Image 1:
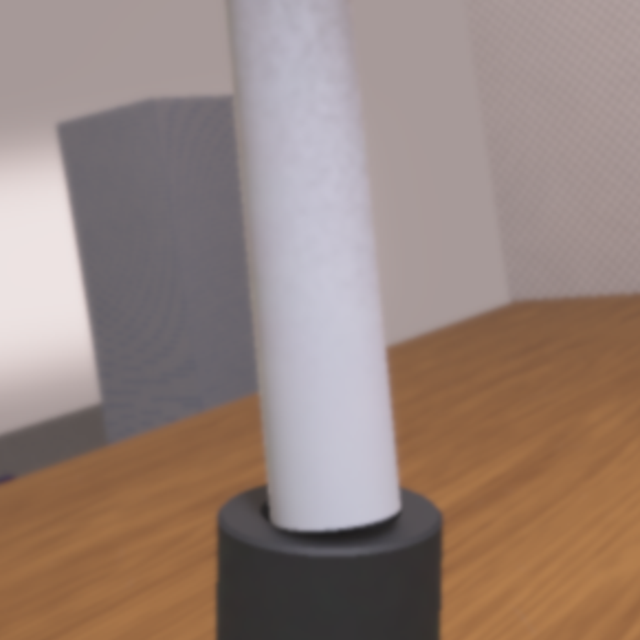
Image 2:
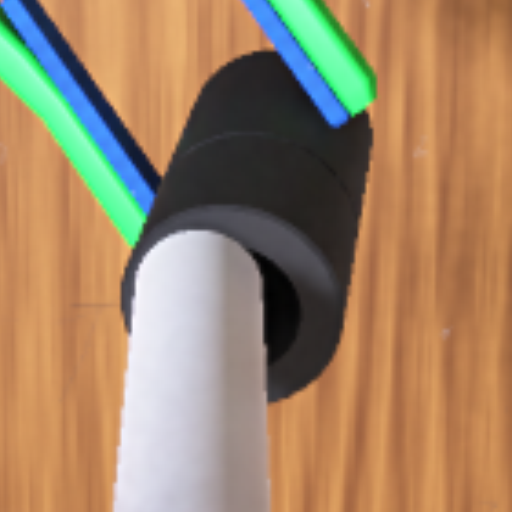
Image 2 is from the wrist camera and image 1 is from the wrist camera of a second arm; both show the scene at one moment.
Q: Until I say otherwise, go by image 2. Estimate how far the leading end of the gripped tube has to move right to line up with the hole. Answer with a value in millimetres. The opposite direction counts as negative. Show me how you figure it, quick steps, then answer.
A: Tip at [198, 287], hole at [230, 309]
Gap along the axis ≈ 0.9 mm
Pushed straight in, it lands at [200, 281]
Its miss has a component of 36.9 px left
Scale that way ≈ 11.58 px/mm
Offset = 36.9 / 11.58 = 3.2 mm
Answer: 3.2
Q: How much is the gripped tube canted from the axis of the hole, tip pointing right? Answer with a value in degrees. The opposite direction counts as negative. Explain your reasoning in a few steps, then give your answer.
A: Tip at [198, 287]
20 mm back along its center line: [194, 418]
If it were straight, that would be at [156, 415]
The difference has a component of 37.6 px right
At about 13.35 px/mm, that's 37.6 / 13.35 = 2.8 mm
Its rear end leans asin(2.8 / 20) = 8° that way, so its tip points left
Answer: -8
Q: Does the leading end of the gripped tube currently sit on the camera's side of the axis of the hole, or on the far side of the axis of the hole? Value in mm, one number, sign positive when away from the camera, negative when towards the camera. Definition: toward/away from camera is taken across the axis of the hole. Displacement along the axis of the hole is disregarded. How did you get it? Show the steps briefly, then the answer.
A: Image 2: tip at [198, 287], hole at [230, 309]
Image 1: tip at [335, 512], hole at [330, 509]
Let g be the gap along the axis, d the offset away from image 2's camera, and s the offset to the right in image 2
s ≈ -3.2 mm
In image 2 it looks -1.0 mm out along the axis: 0.51 g + 0.86 d + 0.02 s = -1.0
In image 1 it looks -0.2 mm out along the axis: 0.95 g + 0.18 d + 0.26 s = -0.2
Solving: g = 1.0 mm, d = -1.7 mm
Answer: -1.7
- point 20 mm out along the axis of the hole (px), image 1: [334, 281]
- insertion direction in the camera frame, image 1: [-0.02, 1.00, 0.05]
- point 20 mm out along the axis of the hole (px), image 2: [192, 440]
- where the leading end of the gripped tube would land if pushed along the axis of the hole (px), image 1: [335, 523]
